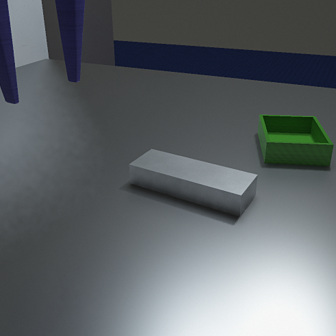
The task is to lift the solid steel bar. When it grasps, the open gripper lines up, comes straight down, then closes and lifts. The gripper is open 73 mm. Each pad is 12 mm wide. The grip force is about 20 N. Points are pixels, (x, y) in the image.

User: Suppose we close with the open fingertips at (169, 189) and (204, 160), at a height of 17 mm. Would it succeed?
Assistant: Yes.
